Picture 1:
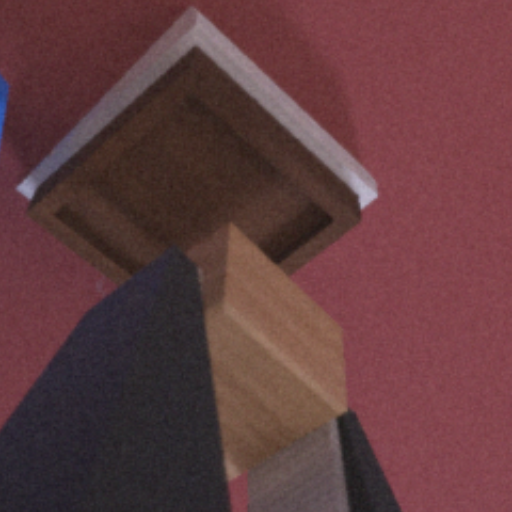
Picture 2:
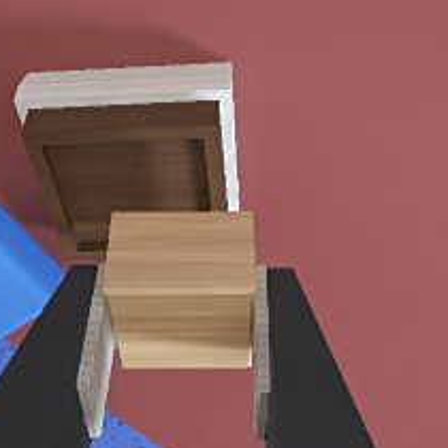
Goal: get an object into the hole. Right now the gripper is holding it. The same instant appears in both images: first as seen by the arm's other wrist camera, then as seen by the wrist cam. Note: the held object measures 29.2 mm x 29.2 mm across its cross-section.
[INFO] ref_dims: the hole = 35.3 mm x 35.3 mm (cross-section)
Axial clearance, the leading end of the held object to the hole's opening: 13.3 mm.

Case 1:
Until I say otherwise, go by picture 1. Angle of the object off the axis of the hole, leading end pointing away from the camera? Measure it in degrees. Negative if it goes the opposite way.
-2
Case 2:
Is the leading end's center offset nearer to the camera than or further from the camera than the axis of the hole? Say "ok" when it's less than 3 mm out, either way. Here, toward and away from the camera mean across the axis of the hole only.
further
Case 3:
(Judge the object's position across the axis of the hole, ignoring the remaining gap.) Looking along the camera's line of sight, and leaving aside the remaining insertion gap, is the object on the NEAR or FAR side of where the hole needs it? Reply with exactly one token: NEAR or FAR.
FAR
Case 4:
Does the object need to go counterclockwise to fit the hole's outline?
Yes
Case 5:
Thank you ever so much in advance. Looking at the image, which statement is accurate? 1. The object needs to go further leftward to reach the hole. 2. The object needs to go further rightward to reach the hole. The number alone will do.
1
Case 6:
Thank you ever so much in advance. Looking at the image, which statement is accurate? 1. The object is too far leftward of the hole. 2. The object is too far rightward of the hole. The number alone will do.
2
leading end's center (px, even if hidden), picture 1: (222, 316)
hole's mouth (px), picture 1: (194, 217)
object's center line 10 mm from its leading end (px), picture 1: (219, 356)
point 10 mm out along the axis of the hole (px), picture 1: (190, 250)
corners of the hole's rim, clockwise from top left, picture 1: (52, 214), (192, 91), (335, 220), (197, 327)
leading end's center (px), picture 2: (185, 253)
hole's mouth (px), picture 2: (134, 200)
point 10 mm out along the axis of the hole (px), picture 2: (130, 231)
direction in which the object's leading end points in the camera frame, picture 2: [0.00, -0.78, 0.63]
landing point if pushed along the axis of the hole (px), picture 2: (187, 210)
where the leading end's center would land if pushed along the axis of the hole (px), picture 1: (226, 270)
